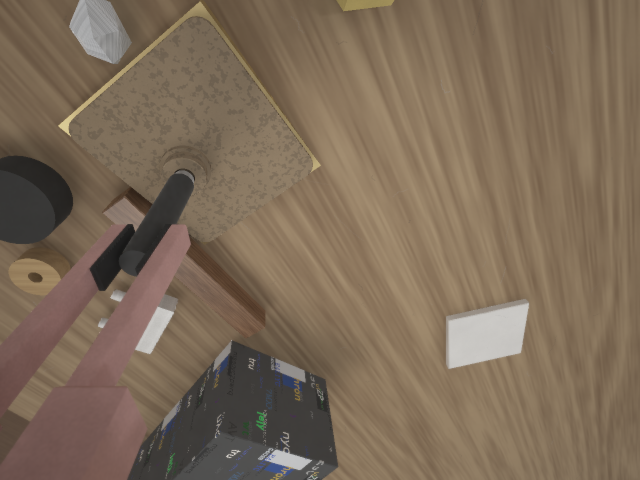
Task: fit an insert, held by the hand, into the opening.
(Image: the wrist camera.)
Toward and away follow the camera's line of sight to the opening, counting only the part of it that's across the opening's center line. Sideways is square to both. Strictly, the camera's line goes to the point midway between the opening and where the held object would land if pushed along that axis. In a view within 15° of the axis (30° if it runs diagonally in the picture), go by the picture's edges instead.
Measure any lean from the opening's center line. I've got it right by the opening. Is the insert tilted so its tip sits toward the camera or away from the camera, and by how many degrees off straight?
Tip away from the camera, 2.0°
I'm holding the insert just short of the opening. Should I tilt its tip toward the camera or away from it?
Toward the camera.
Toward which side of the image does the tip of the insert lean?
Right
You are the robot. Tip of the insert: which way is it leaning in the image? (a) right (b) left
a
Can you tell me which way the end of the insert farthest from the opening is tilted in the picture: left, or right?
Left
